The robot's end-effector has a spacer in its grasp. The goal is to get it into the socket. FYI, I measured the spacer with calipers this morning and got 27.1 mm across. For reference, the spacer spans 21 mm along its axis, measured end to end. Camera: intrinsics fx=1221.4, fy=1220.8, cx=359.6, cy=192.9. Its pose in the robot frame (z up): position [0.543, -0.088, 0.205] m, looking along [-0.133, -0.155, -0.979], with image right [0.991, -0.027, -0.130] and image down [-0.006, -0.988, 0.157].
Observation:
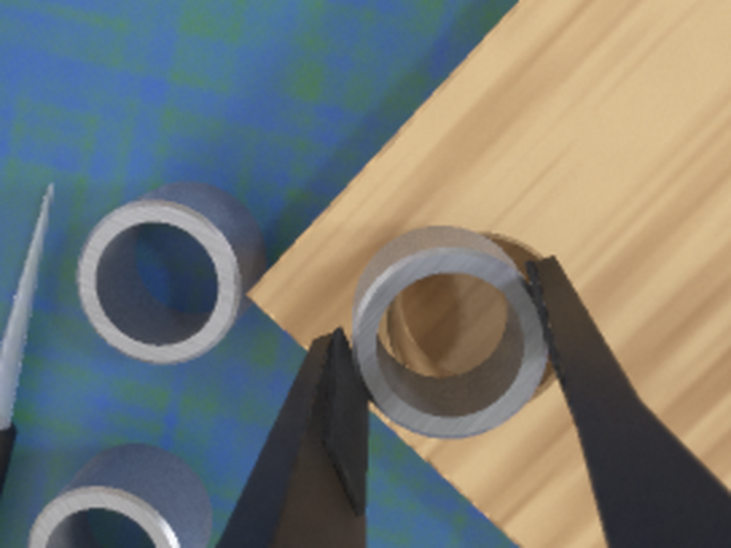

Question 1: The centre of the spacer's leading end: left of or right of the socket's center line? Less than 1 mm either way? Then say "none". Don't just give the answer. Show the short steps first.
Leading end at (440, 312), socket at (480, 324)
Gap along the axis ≈ 2.9 mm
Pushed straight in, it lands at (441, 307)
Its miss has a component of 40.7 px left
Scale that way ≈ 6.45 px/mm
Offset = 40.7 / 6.45 = 6.3 mm
So: left
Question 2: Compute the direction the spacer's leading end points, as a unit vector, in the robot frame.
[-0.13, -0.04, -0.99]
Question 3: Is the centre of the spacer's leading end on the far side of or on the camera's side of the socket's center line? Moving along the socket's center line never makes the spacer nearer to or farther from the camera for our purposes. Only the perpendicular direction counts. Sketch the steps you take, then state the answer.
Leading end at (440, 312), socket at (480, 324)
Gap along the axis ≈ 2.9 mm
Pushed straight in, it lands at (441, 307)
Its miss has a component of 8.6 px towards the camera
Scale that way ≈ 6.21 px/mm
Offset = 8.6 / 6.21 = 1.4 mm
So: camera's side
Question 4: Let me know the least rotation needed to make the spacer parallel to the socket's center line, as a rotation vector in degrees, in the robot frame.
[2, -7, 0]
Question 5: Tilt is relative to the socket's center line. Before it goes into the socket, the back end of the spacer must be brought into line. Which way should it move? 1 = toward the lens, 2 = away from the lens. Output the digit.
2
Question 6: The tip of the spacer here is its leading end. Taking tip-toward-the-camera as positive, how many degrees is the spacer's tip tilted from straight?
-4 degrees
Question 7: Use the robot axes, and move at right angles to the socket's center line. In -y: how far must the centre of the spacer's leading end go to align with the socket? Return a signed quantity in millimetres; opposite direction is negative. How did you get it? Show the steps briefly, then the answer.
Move right ≈ 6.3 mm, along [0.98, -0.20, 0.00]
Move away from the camera ≈ 1.4 mm, along [-0.20, -0.98, 0.00]
y: 6.3 × -0.2 + 1.4 × -0.98 = -2.6 mm
So: 2.6
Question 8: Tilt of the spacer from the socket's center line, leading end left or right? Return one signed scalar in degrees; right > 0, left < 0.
-7
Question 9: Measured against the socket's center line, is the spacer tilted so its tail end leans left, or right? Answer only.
right
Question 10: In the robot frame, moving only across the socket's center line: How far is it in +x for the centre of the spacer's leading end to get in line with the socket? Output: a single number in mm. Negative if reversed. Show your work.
Move right ≈ 6.3 mm, along [0.98, -0.20, 0.00]
Move away from the camera ≈ 1.4 mm, along [-0.20, -0.98, 0.00]
x: 6.3 × 0.98 + 1.4 × -0.2 = 5.9 mm
So: 5.9
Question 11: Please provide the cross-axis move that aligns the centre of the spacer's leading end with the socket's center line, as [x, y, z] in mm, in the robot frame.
[5.9, -2.6, 0.0]
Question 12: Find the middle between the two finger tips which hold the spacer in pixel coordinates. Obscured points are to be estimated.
(445, 328)
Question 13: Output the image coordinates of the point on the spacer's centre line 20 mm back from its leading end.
(449, 343)
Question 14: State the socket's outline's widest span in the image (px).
178 px
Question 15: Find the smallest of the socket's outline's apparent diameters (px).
170 px
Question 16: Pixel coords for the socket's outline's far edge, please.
(463, 407)
